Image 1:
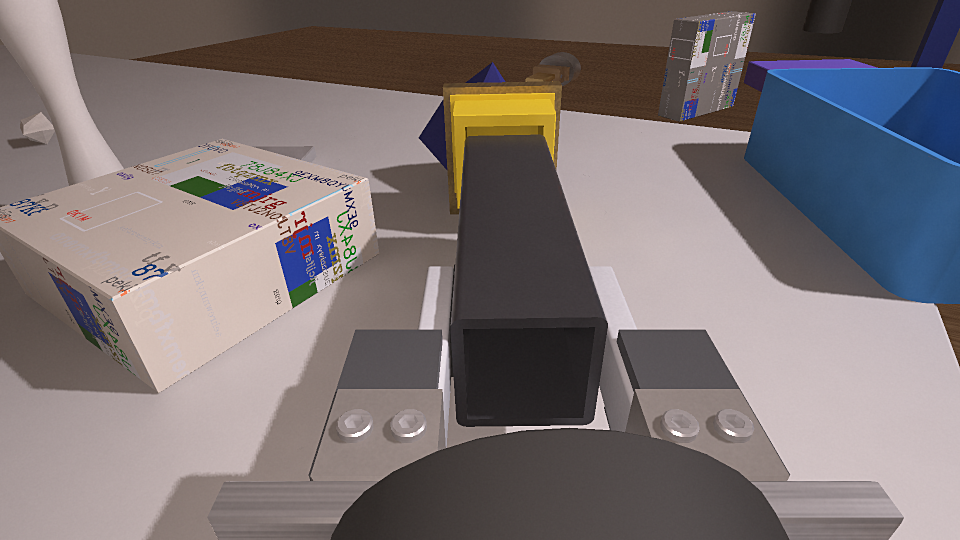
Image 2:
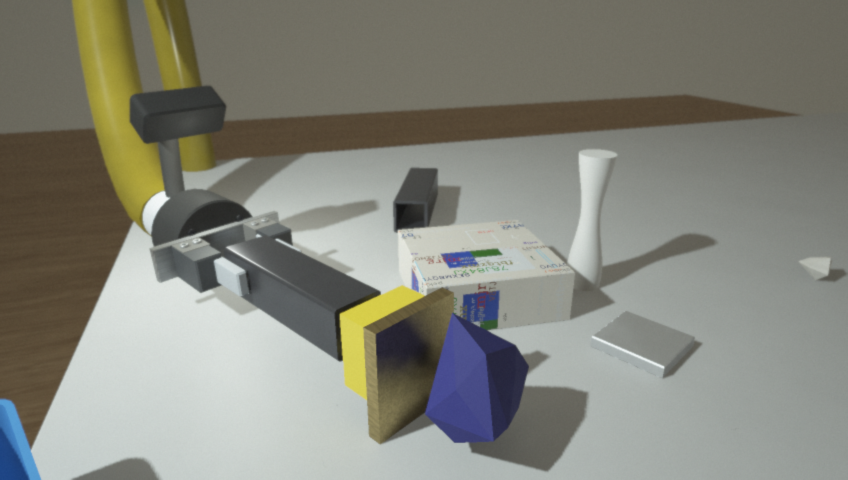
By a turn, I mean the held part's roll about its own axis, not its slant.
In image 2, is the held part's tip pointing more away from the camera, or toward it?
Toward
